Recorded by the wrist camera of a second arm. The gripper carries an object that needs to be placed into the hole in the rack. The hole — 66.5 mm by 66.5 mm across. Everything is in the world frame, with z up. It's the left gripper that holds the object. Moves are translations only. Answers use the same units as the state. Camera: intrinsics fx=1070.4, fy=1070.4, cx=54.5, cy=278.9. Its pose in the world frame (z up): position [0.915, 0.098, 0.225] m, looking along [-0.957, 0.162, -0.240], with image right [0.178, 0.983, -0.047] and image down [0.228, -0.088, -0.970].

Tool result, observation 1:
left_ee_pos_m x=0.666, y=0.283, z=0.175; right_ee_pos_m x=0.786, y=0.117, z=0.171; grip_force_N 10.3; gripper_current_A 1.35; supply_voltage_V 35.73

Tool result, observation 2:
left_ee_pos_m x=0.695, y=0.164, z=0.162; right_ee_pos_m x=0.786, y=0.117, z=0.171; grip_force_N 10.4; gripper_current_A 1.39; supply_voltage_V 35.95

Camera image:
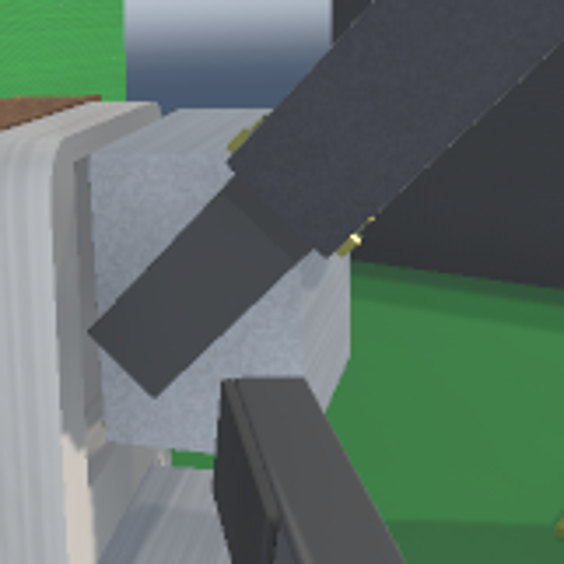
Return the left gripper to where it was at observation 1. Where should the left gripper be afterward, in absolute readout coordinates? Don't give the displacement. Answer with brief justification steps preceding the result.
Now at x=0.695, y=0.164, z=0.162
Move by x=-0.029, y=0.119, z=0.013
x: 0.695 - 0.029 = 0.666
y: 0.164 + 0.119 = 0.283
z: 0.162 + 0.013 = 0.175
So: x=0.666, y=0.283, z=0.175
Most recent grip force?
10.4 N
